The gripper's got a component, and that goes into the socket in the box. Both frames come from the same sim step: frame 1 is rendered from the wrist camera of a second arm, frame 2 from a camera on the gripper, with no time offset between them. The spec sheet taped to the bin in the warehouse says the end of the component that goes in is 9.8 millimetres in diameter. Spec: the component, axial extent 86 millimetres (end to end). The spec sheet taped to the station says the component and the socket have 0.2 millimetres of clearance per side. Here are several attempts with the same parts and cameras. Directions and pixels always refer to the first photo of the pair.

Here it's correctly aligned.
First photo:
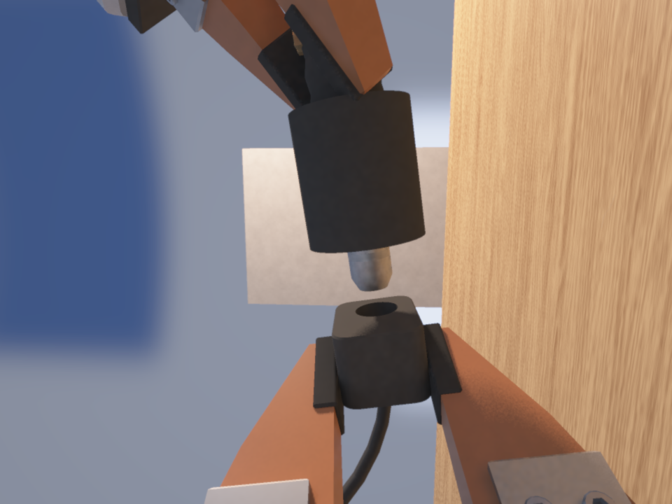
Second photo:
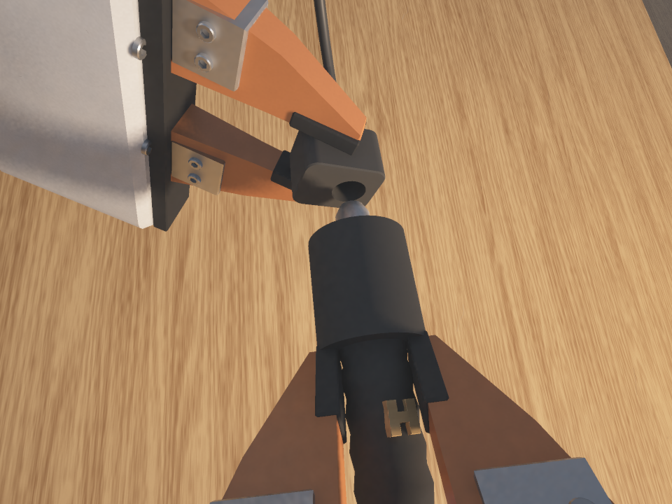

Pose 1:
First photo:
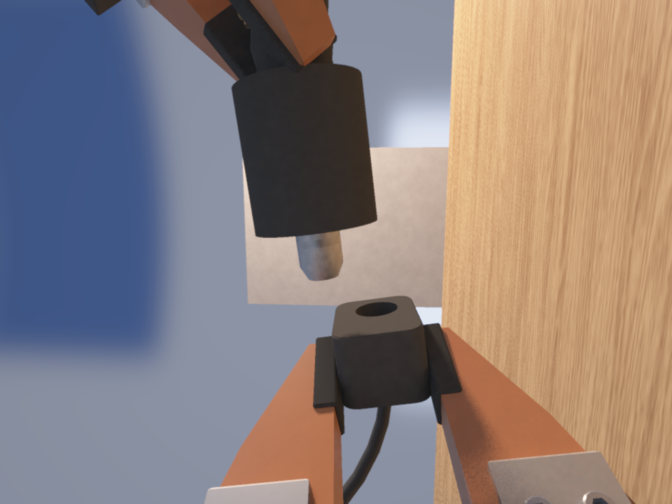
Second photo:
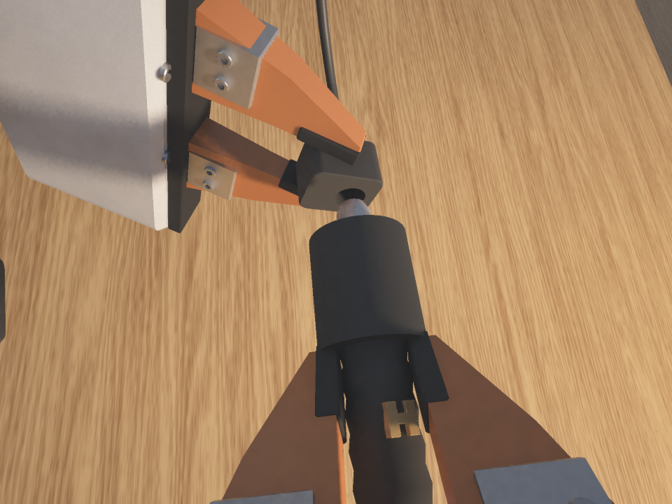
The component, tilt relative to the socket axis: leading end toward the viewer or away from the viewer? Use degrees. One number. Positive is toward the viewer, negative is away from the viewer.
0
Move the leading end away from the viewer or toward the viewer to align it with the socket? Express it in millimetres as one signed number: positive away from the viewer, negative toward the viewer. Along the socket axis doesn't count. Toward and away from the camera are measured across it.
4.5
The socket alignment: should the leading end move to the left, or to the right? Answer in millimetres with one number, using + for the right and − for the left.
11.1
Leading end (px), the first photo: [323, 276]

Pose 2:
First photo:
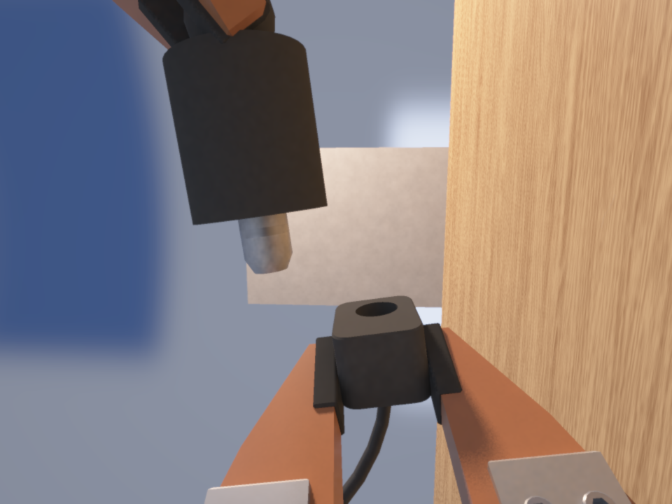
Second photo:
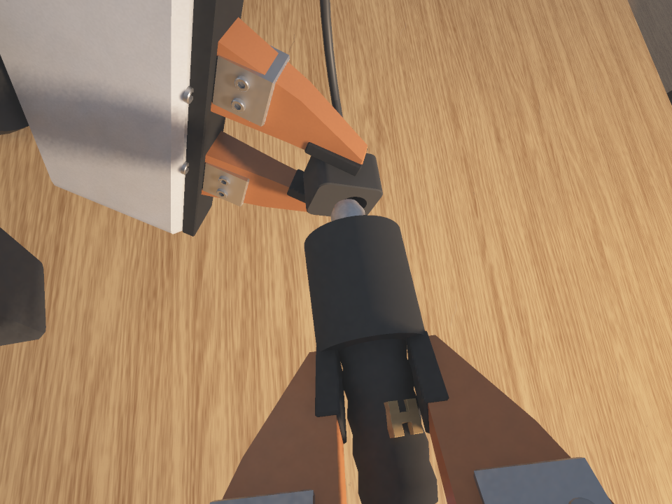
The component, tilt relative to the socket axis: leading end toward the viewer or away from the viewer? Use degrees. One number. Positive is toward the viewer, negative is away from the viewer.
2
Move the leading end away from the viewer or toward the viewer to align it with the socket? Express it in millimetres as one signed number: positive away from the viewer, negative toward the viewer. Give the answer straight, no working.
10.3
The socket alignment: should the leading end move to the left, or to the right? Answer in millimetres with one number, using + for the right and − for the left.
21.7
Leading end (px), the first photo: [271, 270]

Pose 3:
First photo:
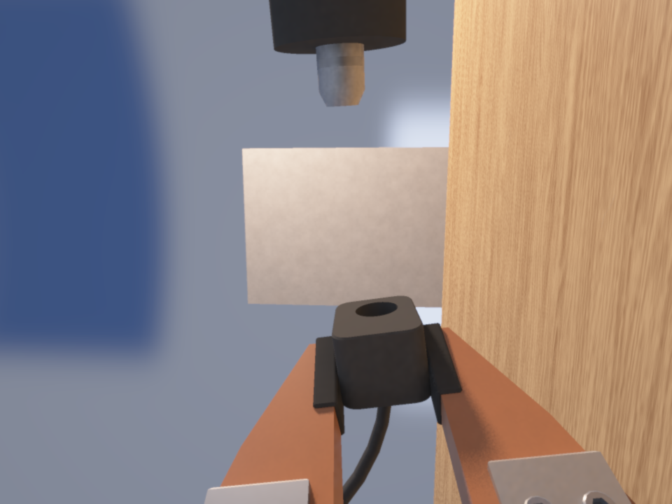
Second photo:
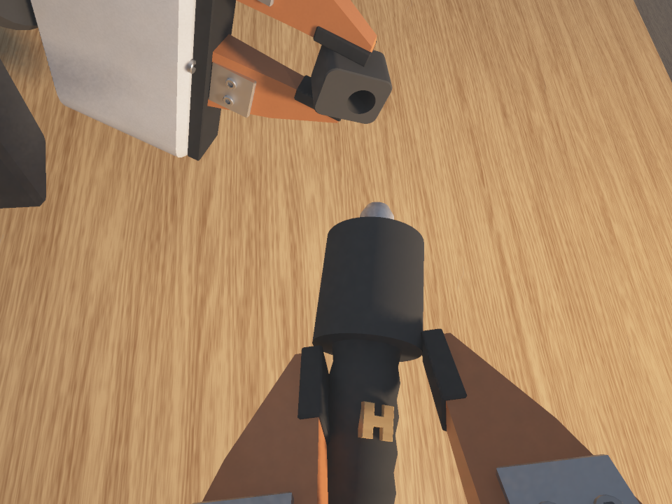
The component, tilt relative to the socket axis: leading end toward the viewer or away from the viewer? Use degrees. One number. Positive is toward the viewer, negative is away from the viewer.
-11
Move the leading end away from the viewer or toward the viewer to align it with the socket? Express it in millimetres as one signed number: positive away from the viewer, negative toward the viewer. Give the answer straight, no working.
1.9
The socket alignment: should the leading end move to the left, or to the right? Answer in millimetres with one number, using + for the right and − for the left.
1.2
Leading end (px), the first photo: [342, 105]
